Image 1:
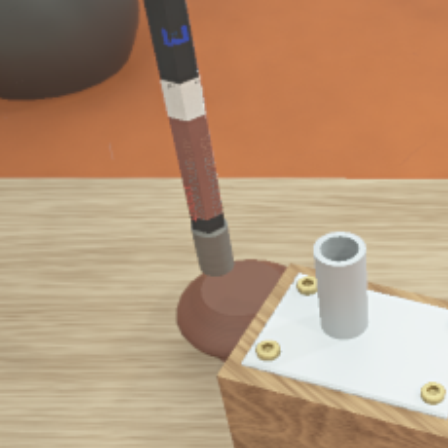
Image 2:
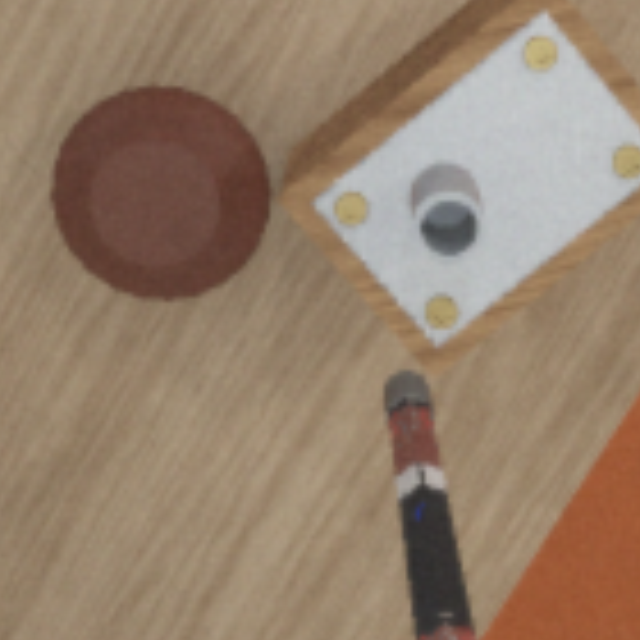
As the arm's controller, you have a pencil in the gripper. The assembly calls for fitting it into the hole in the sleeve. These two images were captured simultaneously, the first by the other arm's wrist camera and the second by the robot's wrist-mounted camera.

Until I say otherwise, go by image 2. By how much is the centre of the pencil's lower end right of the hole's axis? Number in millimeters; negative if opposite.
-10
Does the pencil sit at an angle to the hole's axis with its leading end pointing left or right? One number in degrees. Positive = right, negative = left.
-2
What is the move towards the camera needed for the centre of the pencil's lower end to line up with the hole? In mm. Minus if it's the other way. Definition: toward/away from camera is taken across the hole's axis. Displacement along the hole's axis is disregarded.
29
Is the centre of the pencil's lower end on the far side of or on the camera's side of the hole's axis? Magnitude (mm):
29 mm to the far side
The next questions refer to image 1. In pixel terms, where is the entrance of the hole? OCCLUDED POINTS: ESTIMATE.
[339, 248]
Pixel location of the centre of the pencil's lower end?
[217, 267]
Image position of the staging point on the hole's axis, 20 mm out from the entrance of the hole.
[335, 183]
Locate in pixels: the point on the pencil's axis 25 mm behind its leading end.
[201, 185]
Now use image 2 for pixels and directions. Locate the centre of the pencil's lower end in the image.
[406, 391]
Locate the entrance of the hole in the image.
[449, 228]
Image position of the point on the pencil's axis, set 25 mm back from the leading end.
[414, 441]
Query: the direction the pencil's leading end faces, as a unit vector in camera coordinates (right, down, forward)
[-0.05, -0.23, 0.97]
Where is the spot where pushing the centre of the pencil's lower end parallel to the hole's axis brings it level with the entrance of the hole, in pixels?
[406, 389]
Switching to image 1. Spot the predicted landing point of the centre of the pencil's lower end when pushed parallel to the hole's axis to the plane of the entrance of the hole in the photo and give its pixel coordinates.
[218, 271]
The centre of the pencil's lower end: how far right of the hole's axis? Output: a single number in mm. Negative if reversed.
-30
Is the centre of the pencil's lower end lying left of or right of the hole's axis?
Left
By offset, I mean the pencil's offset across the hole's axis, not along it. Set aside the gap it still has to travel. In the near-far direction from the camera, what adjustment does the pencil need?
Move it farther from the camera.
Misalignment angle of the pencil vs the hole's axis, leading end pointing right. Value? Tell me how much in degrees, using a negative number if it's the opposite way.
-1
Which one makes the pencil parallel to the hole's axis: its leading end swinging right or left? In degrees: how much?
1° right
